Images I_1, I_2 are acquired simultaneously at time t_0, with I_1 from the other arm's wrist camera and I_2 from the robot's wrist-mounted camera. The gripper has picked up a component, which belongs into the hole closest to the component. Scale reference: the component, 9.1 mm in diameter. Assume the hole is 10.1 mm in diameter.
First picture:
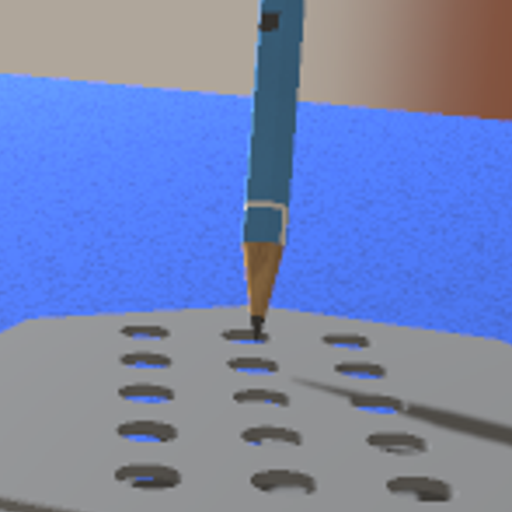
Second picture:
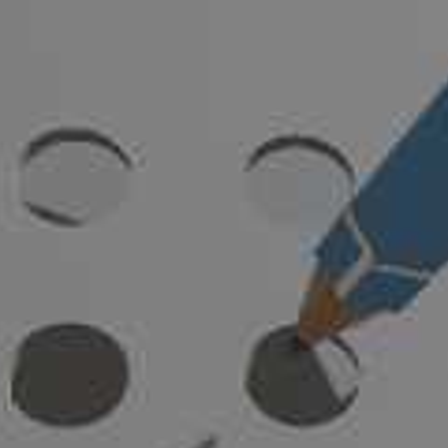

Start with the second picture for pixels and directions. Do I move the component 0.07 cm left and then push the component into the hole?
No. That move goes the wrong way. Tilt the component's tail end 21.0° left and 3.2° farther from the camera, pivoting on its leading end. Shift the component 0.07 cm right. Then slide it straight in.
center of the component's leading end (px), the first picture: (256, 341)
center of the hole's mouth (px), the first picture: (254, 365)
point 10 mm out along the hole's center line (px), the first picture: (258, 312)
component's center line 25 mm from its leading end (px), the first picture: (266, 204)
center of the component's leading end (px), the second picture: (292, 349)
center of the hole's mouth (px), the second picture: (302, 375)
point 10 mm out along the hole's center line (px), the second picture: (299, 322)
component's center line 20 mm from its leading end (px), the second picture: (381, 249)
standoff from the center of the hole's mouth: 0.48 cm
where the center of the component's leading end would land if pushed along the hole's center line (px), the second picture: (294, 374)
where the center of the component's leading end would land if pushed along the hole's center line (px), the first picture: (254, 366)

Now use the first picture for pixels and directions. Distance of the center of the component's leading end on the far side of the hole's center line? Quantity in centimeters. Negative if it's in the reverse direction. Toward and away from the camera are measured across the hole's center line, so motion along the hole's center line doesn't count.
-0.07

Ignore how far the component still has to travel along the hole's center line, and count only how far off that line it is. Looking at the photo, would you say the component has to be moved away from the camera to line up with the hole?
Yes
